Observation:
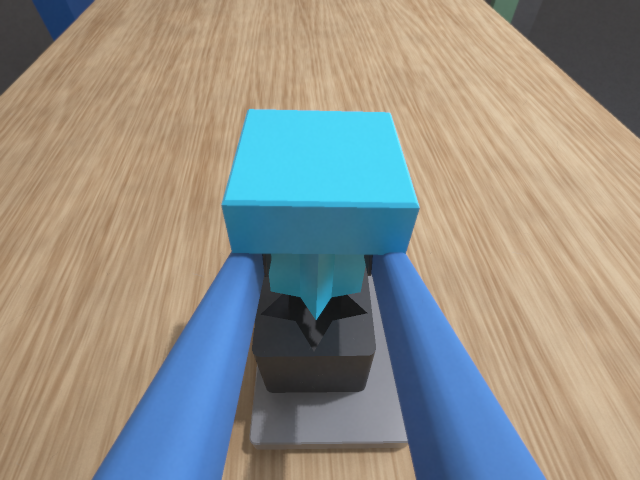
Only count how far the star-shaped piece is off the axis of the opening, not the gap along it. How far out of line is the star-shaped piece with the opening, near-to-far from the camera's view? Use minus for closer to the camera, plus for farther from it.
+2.3 mm
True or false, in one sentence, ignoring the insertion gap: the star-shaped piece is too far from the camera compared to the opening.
True, it is too far from the camera.
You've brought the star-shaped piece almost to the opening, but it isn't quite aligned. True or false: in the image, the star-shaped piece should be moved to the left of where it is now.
True
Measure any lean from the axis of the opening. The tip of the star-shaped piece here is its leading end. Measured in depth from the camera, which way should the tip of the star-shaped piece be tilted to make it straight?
Away from the camera
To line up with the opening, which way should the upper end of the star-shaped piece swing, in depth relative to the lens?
Toward the lens
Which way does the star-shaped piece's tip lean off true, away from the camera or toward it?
Toward
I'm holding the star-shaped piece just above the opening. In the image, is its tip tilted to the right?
No
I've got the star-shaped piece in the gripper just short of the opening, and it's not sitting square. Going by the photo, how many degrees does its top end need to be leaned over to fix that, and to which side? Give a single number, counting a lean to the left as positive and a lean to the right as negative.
2°
